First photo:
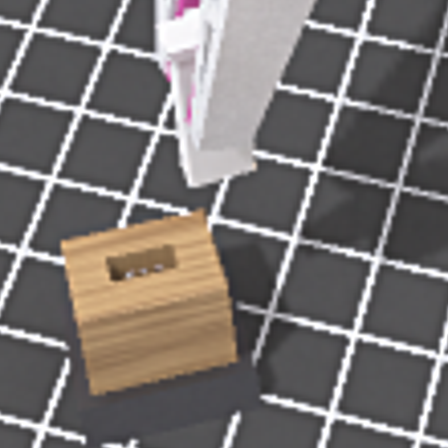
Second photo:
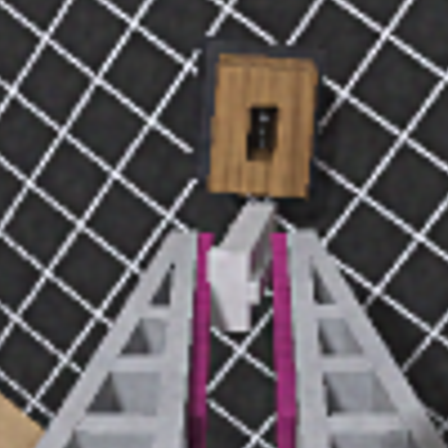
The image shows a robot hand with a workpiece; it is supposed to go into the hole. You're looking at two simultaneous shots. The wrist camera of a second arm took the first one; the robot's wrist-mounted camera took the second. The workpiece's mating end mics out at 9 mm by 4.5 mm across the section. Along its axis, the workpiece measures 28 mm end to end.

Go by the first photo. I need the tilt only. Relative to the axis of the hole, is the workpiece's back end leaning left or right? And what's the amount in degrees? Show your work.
Leading end at [219, 167]
10 mm back along its center line: [213, 119]
If it were straight, that would be at [211, 110]
The difference has a component of 0.8 px right
At about 7.85 px/mm, that's 0.8 / 7.85 = 0.1 mm
Its back end leans asin(0.1 / 10) = 1° that way, so its leading end points left
So: right, 1°
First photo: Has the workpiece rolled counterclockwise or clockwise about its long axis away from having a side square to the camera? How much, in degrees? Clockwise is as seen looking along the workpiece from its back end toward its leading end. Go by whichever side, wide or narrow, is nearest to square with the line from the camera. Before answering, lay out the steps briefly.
Across its leading end, its midline runs from [186, 177] to [251, 158]
Square to the camera, that would run from [184, 171] to [253, 163]
So it's rolled about 12° counterclockwise
So: counterclockwise, 12°
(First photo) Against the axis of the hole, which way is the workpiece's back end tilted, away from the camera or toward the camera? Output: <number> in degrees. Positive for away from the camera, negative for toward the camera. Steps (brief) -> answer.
Leading end at [219, 167]
10 mm back along its center line: [213, 119]
If it were straight, that would be at [211, 110]
The difference has a component of 8.2 px toward the camera
At about 5.19 px/mm, that's 8.2 / 5.19 = 1.6 mm
Its back end leans asin(1.6 / 10) = 9° that way, so its leading end points away from the camera
So: -9
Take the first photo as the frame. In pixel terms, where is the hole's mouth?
[142, 262]
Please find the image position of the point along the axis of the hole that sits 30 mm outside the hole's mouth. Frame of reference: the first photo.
[113, 93]
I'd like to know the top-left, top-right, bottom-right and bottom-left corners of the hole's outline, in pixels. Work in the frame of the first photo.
[105, 258], [173, 242], [179, 267], [111, 282]
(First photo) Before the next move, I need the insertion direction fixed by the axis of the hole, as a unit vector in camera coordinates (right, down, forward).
[0.06, 0.80, 0.60]
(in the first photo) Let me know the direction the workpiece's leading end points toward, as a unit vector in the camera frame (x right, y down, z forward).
[0.02, 0.70, 0.72]
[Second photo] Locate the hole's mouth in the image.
[262, 133]
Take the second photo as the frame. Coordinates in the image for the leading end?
[261, 231]
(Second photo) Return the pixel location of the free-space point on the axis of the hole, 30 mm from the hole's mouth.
[266, 182]
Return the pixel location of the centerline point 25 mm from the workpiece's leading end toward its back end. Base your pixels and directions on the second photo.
[232, 285]
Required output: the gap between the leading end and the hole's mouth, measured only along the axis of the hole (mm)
13.4 mm
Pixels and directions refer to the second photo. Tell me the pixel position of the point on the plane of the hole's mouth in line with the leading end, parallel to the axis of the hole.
[259, 207]
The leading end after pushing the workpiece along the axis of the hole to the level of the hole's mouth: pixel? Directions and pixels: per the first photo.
[228, 240]
